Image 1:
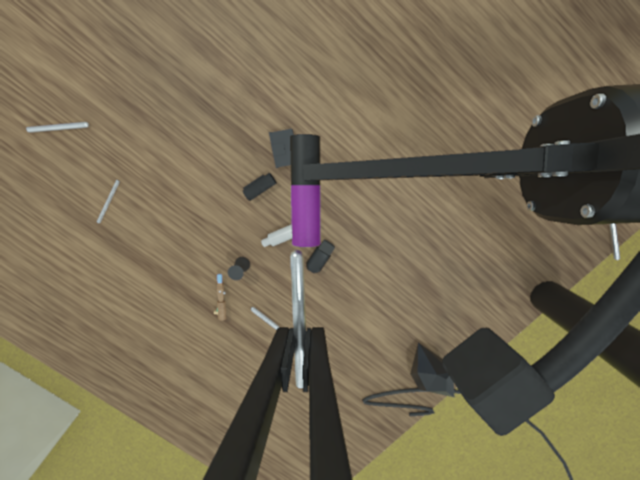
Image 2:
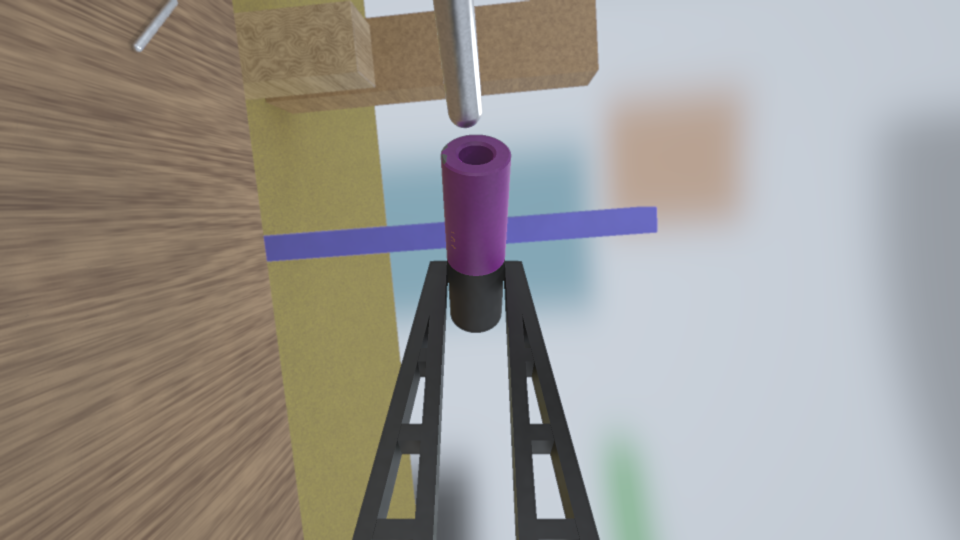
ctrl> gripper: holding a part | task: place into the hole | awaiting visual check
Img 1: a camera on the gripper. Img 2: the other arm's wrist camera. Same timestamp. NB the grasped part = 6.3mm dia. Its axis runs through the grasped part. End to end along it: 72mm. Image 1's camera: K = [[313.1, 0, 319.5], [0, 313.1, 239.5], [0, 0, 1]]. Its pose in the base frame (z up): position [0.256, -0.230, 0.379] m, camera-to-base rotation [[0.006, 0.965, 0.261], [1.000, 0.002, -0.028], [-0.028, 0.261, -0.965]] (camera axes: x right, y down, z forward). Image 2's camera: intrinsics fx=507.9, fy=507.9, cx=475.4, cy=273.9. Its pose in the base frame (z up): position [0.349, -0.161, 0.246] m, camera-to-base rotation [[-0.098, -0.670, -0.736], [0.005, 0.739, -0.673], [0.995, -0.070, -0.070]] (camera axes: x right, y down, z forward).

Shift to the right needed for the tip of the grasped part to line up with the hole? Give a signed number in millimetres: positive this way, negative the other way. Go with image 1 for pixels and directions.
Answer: 4
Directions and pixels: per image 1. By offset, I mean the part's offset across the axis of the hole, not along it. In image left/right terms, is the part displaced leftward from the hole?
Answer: Yes
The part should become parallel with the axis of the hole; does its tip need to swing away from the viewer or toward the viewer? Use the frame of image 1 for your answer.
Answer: away
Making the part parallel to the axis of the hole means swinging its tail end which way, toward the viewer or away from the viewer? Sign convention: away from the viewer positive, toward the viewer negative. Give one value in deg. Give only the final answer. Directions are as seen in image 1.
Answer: -4
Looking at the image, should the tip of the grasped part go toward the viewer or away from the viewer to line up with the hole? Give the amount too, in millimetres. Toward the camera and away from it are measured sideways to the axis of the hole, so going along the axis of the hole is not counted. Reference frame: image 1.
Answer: toward, 2 mm
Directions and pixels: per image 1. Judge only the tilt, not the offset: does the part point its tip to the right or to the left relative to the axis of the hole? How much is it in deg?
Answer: left, 1°
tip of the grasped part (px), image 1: (296, 249)
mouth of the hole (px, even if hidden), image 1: (306, 244)
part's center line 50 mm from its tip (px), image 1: (300, 345)
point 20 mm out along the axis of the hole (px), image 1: (306, 286)
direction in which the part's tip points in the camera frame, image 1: [-0.02, -0.97, -0.24]
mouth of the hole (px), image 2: (475, 152)
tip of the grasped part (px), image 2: (466, 125)
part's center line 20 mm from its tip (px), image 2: (454, 13)
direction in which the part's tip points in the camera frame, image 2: [0.08, 0.66, 0.75]
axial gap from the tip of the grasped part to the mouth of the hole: 3 mm
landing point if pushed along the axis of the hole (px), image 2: (466, 138)
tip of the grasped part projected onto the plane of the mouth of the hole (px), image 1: (296, 243)
